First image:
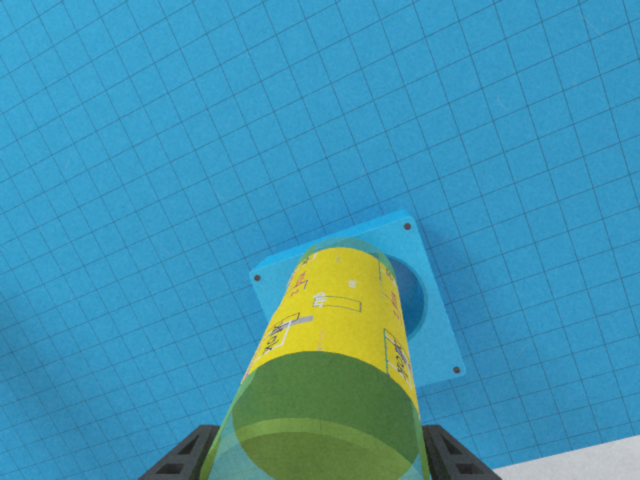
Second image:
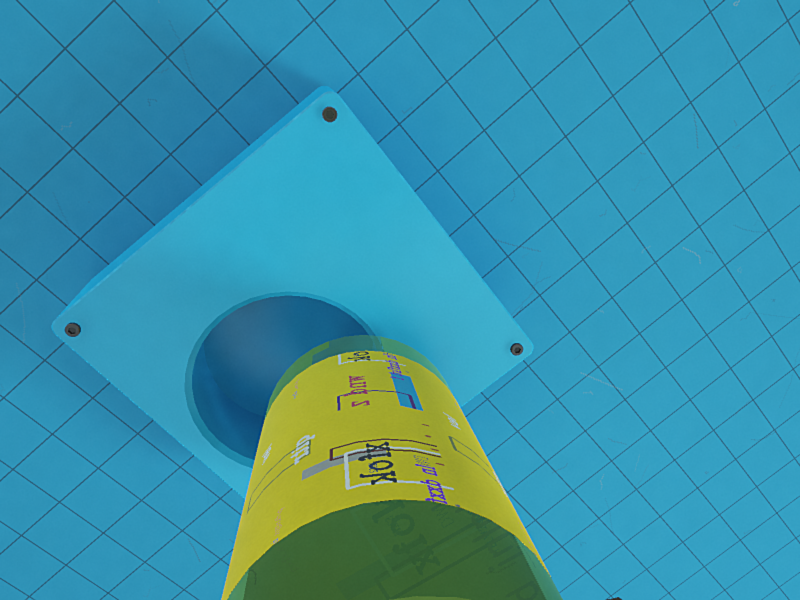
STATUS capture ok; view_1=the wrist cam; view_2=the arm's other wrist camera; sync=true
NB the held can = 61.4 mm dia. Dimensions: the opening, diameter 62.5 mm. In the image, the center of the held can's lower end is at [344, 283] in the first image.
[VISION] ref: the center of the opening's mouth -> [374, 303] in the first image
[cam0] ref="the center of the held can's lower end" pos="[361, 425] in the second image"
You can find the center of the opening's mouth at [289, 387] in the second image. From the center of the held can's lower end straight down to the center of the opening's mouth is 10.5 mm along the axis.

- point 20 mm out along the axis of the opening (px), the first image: [375, 316]
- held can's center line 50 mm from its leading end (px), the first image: [337, 331]
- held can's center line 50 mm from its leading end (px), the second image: [371, 502]
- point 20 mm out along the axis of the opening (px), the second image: [289, 417]
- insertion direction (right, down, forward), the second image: [-0.15, -0.34, 0.93]
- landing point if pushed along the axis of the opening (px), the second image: [358, 408]
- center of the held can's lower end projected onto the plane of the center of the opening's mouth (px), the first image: [345, 278]
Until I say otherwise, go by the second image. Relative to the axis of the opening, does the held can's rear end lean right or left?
left
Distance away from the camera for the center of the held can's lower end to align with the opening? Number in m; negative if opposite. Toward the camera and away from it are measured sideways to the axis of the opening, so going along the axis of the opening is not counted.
-0.0110
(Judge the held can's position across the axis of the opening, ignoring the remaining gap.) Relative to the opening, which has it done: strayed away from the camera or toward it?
away
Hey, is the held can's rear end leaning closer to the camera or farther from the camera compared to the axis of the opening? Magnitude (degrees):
closer, 8°
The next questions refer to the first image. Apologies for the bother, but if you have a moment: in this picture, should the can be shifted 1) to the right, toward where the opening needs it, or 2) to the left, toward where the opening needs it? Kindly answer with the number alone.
1
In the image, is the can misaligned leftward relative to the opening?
Yes
